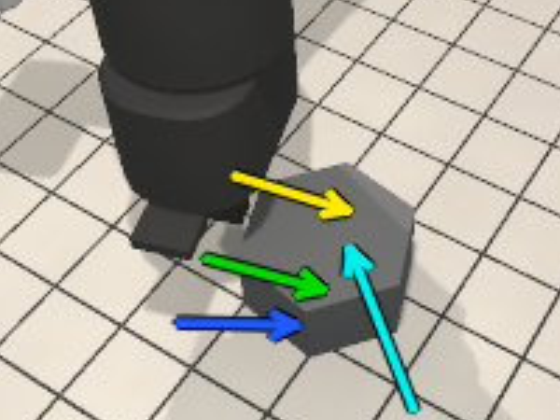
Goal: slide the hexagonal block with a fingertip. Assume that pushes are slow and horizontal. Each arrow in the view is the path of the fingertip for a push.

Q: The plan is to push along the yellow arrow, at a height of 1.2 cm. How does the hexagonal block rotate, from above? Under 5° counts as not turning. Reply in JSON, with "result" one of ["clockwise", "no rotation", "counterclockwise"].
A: {"result": "clockwise"}
